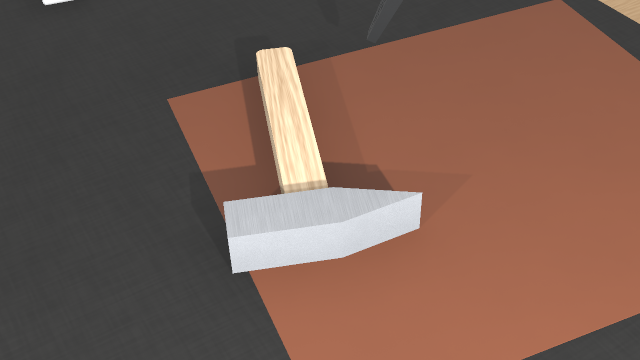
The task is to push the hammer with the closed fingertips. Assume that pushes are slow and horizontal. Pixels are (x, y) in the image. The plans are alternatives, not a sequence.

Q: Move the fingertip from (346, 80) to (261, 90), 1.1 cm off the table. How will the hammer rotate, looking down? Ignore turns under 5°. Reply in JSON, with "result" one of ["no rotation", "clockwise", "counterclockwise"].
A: {"result": "counterclockwise"}

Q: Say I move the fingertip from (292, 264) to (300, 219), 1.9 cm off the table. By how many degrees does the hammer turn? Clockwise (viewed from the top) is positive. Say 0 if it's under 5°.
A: 0

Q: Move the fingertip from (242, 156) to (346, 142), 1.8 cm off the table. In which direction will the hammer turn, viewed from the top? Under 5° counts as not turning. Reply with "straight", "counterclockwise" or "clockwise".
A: clockwise

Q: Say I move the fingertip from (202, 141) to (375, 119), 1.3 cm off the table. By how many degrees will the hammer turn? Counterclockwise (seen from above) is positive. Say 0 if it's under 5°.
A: -43

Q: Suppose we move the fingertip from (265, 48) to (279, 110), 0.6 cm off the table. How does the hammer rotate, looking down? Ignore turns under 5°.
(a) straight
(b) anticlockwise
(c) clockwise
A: a

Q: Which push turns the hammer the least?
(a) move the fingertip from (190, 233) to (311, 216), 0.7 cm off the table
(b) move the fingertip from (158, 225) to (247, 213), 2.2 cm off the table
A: (b)

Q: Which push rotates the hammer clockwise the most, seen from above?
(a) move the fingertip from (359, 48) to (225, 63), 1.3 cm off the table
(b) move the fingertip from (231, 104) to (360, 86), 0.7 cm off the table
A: (b)

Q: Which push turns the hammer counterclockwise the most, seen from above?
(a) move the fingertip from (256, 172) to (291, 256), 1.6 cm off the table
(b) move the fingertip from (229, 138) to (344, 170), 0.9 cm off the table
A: (a)

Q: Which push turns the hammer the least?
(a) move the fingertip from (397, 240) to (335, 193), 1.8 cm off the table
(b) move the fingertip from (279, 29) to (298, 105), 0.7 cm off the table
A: (b)
